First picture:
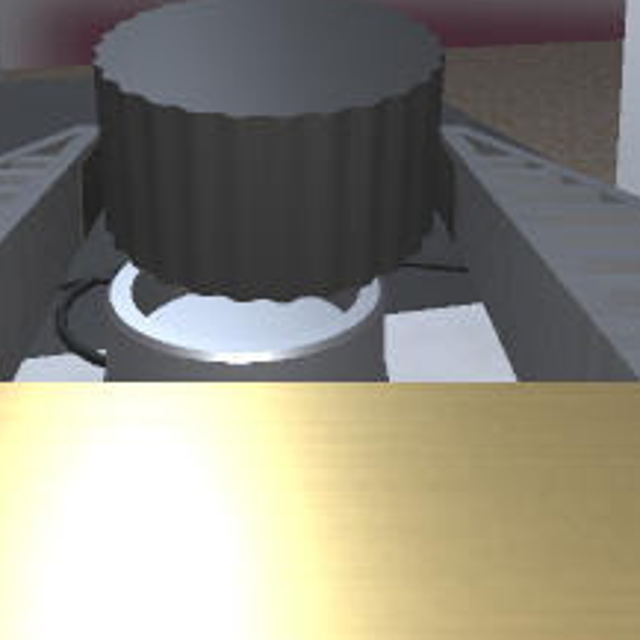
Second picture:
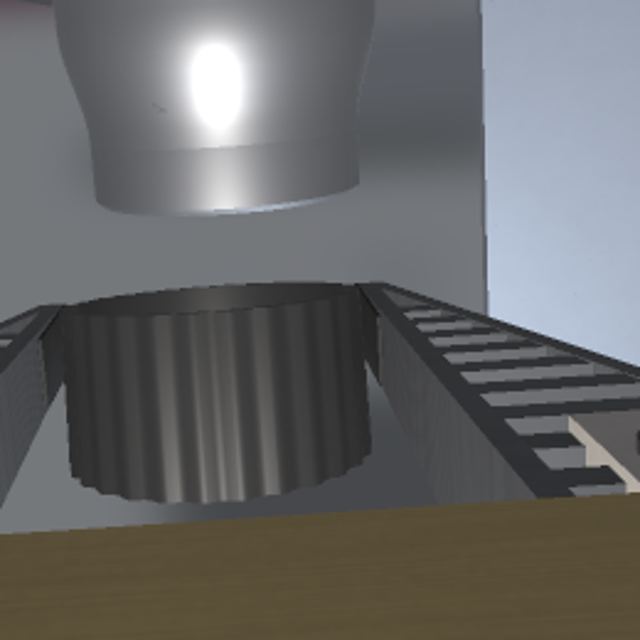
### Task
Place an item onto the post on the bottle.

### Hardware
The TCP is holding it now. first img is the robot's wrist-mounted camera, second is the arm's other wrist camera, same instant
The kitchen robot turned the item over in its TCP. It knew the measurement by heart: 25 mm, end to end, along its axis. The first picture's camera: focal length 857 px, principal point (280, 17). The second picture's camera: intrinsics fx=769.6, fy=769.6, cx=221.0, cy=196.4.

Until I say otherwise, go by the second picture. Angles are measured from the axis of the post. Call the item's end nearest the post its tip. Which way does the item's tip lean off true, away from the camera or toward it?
Away
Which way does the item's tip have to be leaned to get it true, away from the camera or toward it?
Toward
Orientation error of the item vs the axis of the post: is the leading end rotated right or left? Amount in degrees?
0°
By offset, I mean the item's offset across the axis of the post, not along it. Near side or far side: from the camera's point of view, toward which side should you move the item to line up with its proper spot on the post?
Far side
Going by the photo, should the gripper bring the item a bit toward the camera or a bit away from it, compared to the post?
A bit away from the camera, 6 mm.
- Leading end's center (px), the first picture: (270, 200)
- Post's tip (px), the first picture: (245, 282)
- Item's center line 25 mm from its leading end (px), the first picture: (269, 44)
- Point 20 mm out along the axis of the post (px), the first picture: (245, 162)
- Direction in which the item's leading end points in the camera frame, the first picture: [0.00, 0.95, 0.32]
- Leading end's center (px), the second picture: (210, 296)
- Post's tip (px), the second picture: (227, 193)
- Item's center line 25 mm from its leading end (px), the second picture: (221, 448)
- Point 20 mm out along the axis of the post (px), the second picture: (235, 306)
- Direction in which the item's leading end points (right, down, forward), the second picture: [-0.07, -1.00, 0.04]
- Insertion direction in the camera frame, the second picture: [-0.07, -0.99, -0.14]
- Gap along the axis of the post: 16 mm
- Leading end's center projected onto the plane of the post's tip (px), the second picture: (203, 200)
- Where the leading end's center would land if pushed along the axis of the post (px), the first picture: (270, 301)
